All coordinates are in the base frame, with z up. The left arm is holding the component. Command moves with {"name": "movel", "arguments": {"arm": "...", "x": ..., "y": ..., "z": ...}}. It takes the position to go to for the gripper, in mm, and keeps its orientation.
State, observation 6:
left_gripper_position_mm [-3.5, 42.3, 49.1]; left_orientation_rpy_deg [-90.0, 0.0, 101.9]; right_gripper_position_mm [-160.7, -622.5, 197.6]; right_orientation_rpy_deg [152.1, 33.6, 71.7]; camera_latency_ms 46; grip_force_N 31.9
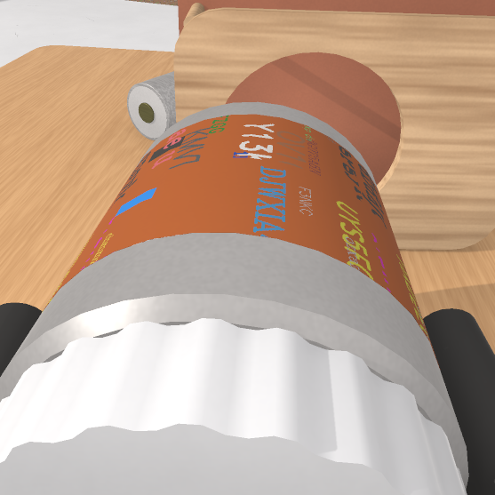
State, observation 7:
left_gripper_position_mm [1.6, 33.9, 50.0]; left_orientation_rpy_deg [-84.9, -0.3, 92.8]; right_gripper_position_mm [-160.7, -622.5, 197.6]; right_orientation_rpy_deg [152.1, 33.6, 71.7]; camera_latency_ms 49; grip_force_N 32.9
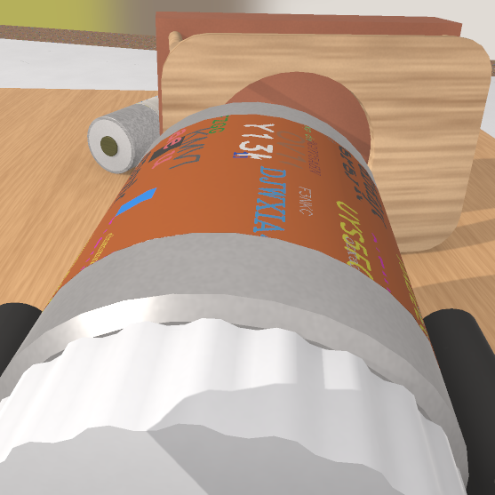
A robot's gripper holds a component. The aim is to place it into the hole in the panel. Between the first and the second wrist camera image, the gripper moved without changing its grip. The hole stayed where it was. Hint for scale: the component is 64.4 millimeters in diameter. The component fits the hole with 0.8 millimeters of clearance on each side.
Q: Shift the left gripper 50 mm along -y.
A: {"name": "movel", "arguments": {"arm": "left", "x": 1.6, "y": -16.1, "z": 50.0}}
